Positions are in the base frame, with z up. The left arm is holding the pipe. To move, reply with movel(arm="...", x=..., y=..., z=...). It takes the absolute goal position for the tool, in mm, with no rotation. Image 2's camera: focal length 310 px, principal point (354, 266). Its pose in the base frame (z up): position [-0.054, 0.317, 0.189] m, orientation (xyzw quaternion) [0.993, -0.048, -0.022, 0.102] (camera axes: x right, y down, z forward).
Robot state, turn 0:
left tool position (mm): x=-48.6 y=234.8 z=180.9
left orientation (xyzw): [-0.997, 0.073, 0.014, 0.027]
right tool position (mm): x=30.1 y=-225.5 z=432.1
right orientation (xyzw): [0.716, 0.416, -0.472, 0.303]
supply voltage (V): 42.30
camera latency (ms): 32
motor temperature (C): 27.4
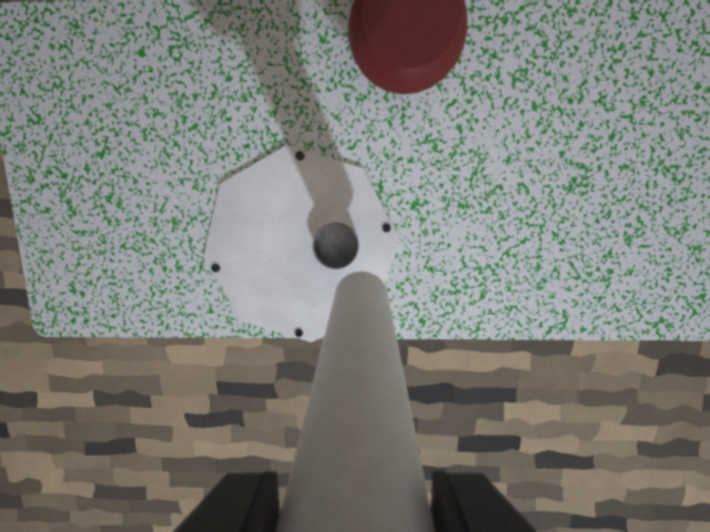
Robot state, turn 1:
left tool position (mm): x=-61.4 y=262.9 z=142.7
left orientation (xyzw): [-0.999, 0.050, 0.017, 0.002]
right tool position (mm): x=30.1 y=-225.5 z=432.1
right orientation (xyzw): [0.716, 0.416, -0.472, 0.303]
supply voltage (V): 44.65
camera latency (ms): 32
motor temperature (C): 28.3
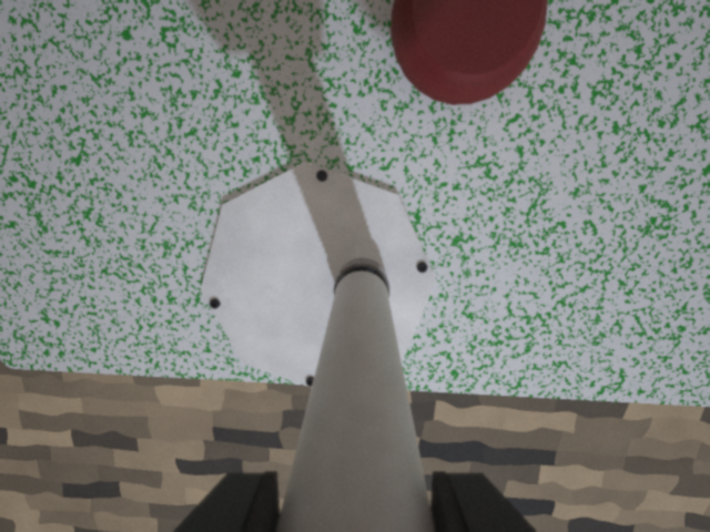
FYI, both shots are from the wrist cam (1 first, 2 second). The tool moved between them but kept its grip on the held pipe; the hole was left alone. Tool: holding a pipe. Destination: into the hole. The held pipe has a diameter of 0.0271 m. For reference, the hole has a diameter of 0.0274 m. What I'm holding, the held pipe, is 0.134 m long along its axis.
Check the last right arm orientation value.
[0.716, 0.416, -0.472, 0.303]
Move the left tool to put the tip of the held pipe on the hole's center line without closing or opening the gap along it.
movel(arm="left", x=-61.2, y=263.8, z=142.7)
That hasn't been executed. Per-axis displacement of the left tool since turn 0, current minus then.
x=-12.8 y=28.1 z=-38.2
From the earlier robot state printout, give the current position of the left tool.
x=-61.4 y=262.9 z=142.7
